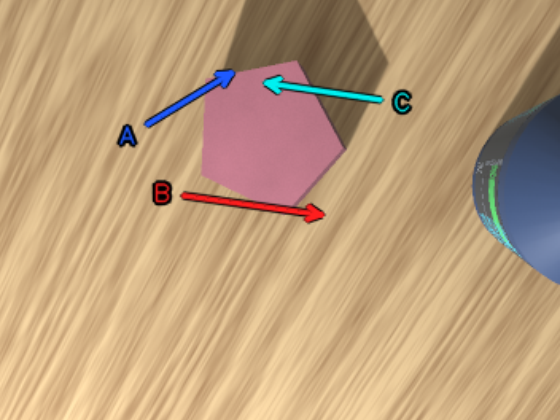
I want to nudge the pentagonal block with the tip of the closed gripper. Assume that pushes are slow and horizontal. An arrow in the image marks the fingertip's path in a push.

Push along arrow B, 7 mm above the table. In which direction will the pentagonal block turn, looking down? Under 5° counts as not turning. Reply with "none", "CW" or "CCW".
CCW
